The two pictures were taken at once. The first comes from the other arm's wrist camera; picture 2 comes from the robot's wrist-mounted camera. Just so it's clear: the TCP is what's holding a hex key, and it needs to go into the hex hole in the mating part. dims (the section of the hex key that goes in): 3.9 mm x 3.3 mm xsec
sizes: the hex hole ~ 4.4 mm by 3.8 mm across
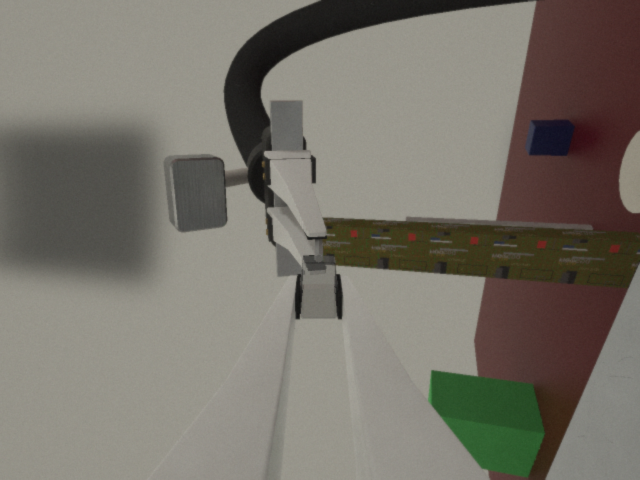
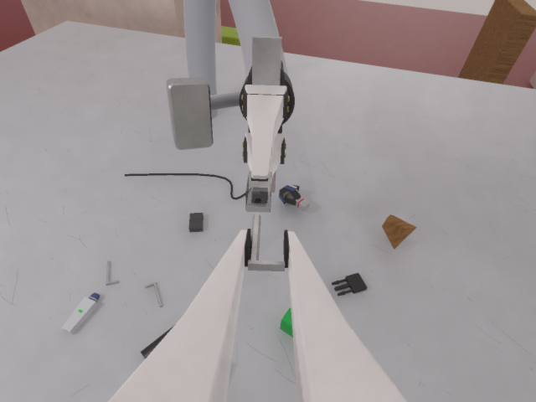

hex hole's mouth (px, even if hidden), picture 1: [318, 271]
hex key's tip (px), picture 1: [318, 258]
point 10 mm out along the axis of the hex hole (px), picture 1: [318, 261]
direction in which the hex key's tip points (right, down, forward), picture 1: [0.00, 0.35, -0.94]
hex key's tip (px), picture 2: [256, 216]
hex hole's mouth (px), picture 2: [258, 201]
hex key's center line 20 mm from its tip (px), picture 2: [254, 243]
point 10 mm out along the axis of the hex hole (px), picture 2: [257, 212]
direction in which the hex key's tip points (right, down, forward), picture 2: [0.02, -0.52, 0.85]
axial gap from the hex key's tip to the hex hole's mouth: 13.0 mm
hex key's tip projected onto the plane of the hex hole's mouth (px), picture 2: [258, 201]
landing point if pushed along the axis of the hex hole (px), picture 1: [318, 271]
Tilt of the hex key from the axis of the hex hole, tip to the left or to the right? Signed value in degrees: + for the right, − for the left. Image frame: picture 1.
0
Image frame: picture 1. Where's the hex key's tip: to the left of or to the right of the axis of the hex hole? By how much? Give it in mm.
0.0 mm
